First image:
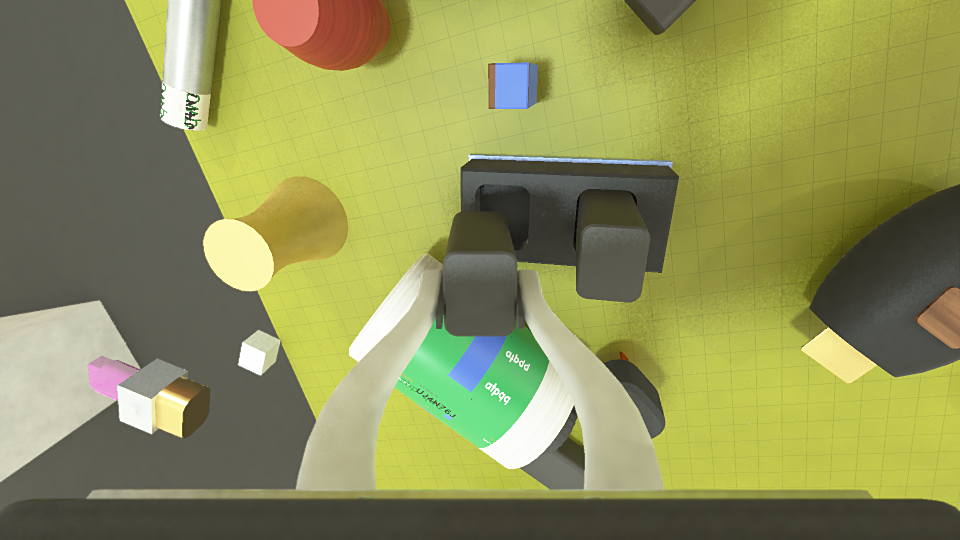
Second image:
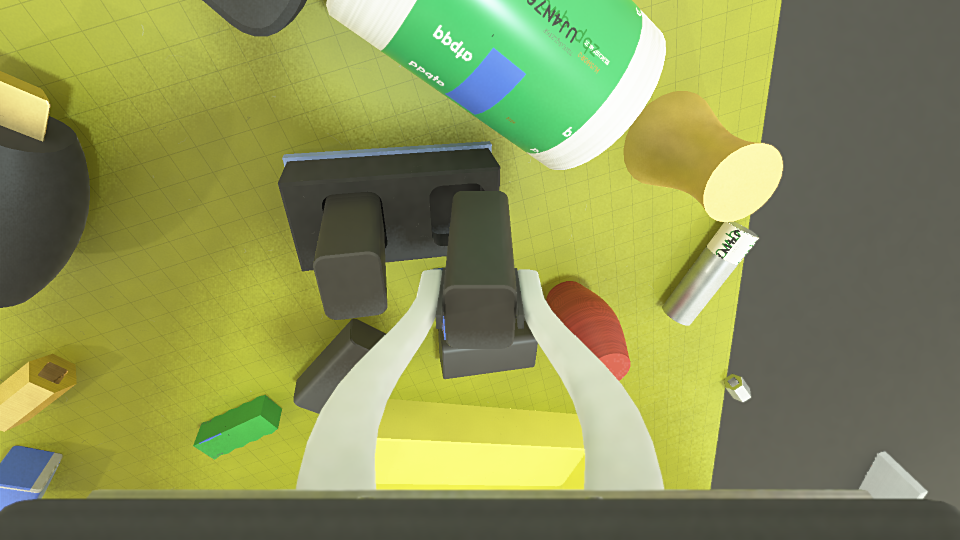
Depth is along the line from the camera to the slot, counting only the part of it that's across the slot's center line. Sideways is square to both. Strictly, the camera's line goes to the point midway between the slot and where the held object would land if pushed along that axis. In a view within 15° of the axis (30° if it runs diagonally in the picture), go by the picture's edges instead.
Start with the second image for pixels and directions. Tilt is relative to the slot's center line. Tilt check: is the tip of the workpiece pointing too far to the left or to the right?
right
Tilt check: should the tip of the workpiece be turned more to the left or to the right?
left
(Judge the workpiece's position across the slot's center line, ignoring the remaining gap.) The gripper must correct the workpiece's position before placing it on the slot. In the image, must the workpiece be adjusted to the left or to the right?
To the left
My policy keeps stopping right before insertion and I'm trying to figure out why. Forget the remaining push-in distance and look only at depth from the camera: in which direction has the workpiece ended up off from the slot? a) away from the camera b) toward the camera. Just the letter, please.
b
